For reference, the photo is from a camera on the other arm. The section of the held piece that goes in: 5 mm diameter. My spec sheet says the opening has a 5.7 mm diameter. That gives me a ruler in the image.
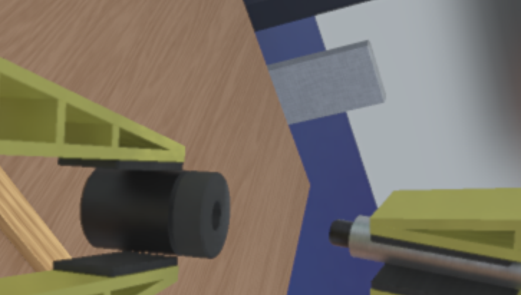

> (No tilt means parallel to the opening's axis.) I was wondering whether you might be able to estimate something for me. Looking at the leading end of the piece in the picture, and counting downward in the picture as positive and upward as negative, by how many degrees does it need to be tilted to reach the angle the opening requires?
+5°
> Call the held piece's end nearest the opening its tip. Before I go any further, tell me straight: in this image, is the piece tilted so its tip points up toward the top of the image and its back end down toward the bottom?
Yes
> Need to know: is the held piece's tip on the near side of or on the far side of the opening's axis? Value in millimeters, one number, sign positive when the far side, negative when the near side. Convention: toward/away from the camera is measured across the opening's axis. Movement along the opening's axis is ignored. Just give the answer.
6.0
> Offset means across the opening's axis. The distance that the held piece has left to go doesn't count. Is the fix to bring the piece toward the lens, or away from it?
Toward the lens, 6.0 mm.
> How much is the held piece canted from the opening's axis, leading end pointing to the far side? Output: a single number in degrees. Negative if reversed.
10
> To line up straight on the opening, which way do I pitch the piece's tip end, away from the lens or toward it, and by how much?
Toward the lens, 10°
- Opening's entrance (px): (217, 215)
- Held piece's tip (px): (333, 231)
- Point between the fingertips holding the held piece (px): (382, 246)
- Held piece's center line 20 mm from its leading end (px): (437, 251)
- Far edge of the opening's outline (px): (222, 216)
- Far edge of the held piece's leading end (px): (337, 232)
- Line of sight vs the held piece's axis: 69 degrees
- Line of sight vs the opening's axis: 71 degrees
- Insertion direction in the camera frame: [-0.94, -0.07, 0.33]
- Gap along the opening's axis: 21.2 mm
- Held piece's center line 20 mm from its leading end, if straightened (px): (442, 240)
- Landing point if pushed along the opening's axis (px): (226, 222)
